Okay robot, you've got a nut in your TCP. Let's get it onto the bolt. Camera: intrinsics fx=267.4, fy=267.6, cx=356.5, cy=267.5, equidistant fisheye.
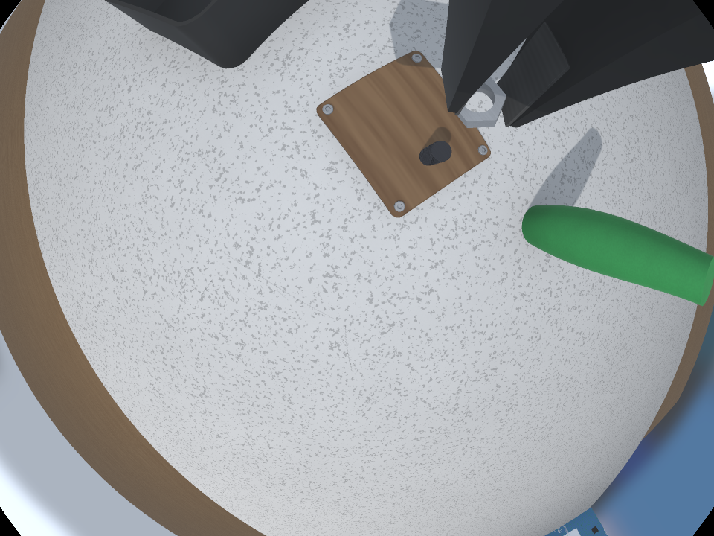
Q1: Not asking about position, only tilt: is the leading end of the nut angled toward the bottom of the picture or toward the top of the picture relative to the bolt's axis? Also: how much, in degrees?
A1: Down, 1°

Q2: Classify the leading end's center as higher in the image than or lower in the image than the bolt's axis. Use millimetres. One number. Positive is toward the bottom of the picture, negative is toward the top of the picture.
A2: -11.2

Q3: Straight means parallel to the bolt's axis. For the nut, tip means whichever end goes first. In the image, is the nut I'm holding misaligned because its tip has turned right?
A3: Yes

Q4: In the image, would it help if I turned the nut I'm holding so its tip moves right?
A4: No
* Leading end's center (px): (477, 105)
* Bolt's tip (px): (442, 150)
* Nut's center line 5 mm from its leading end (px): (477, 100)
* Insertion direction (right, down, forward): [-0.03, -0.27, 0.96]
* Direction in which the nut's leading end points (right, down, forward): [0.40, -0.24, 0.88]
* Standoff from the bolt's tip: 34.8 mm
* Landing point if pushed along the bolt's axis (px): (443, 127)
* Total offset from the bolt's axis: 11.2 mm
